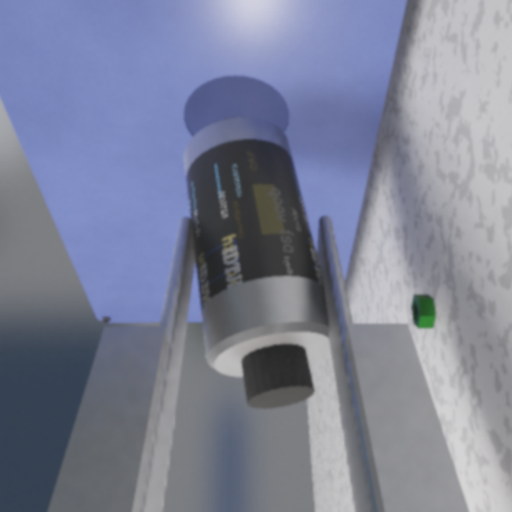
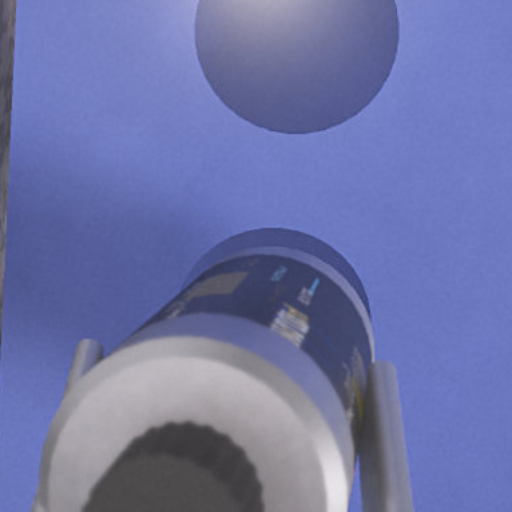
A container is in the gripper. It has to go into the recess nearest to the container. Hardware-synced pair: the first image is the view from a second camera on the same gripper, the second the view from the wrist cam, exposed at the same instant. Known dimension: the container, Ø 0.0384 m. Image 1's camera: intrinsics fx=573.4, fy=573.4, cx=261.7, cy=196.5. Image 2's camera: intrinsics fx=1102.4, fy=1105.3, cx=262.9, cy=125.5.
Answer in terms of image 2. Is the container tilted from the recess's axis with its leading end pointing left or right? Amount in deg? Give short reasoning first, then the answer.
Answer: Leading end at (273, 345)
50 mm back along its center line: (227, 427)
If it were straight, that would be at (276, 463)
The difference has a component of 48.4 px left
At about 6.89 px/mm, that's 48.4 / 6.89 = 7.0 mm
Its rear end leans asin(7.0 / 50) = 8° that way, so its leading end points right
=> Right, 8 degrees
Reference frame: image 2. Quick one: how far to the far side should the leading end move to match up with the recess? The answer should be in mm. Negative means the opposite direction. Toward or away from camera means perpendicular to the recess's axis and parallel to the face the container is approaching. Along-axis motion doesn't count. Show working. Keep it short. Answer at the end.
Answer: Image 2: leading end at (273, 345), recess at (272, 323)
Image 1: leading end at (236, 149), recess at (236, 117)
Let g be the gap along the axis, d the offset away from image 2's camera, and s the offset to the right in image 2
s ≈ 0.1 mm
In image 2 it looks 4.0 mm out along the axis: 0.32 g + 0.95 d = 4.0
In image 1 it looks 11.4 mm out along the axis: 0.67 g - 0.74 d + 0.1 s = 11.4
Solving: g = 15.8 mm, d = -1.1 mm
=> 1.1
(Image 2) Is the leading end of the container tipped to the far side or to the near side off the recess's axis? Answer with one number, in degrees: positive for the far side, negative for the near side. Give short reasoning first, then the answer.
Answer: Leading end at (273, 345)
50 mm back along its center line: (227, 427)
If it were straight, that would be at (276, 463)
The difference has a component of 35.3 px to the near side
At about 6.54 px/mm, that's 35.3 / 6.54 = 5.4 mm
Its rear end leans asin(5.4 / 50) = 6° that way, so its leading end points to the far side
=> 6
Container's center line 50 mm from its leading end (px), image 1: (258, 270)
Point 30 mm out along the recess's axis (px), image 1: (235, 176)
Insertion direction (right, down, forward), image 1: [-0.02, -0.76, 0.65]
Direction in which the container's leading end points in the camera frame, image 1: [-0.16, -0.81, 0.56]
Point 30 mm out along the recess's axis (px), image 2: (273, 378)
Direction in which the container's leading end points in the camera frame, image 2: [0.14, -0.04, 0.99]
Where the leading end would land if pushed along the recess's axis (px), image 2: (273, 318)
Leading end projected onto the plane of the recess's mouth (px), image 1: (236, 120)
